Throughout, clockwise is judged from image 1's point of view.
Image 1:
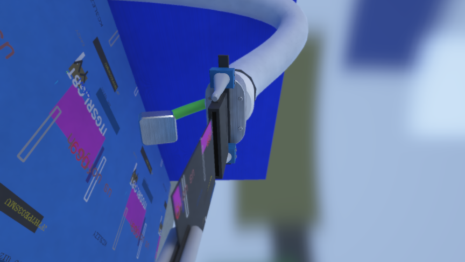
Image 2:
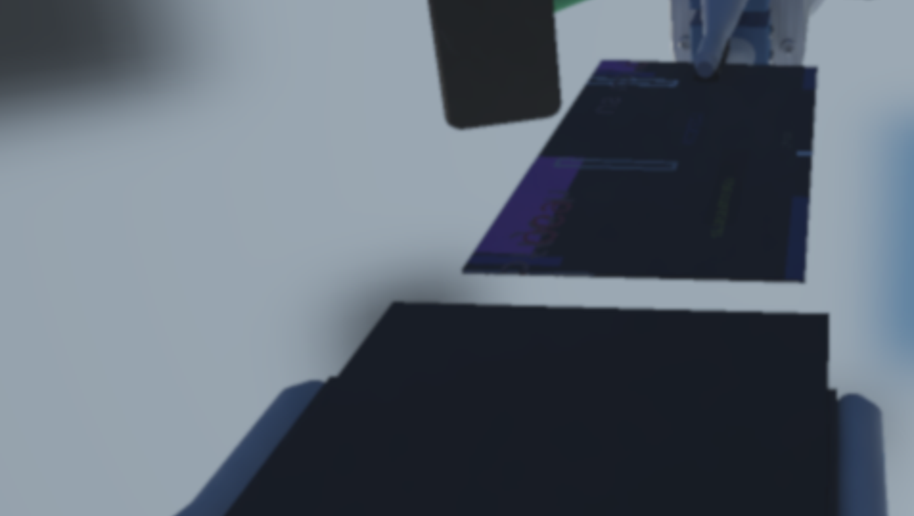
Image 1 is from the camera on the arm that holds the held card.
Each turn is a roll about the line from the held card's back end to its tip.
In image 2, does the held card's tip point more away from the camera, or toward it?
toward
